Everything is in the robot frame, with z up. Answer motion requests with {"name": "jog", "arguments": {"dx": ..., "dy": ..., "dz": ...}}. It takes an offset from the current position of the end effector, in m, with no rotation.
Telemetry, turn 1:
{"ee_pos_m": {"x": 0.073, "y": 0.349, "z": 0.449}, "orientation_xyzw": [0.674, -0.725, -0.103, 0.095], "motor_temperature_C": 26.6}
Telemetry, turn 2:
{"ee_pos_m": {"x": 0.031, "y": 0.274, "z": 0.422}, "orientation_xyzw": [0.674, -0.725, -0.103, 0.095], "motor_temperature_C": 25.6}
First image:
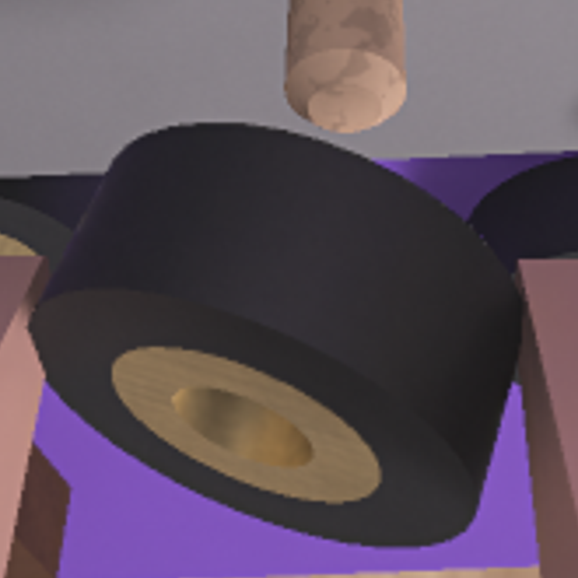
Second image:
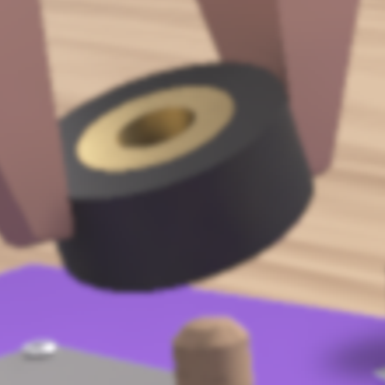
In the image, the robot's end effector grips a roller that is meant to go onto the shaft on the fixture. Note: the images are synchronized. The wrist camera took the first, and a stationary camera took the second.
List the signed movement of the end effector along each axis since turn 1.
{"x": -0.042, "y": -0.075, "z": -0.027}
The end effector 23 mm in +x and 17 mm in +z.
{"name": "jog", "arguments": {"dx": 0.023, "dy": 0.000, "dz": 0.017}}
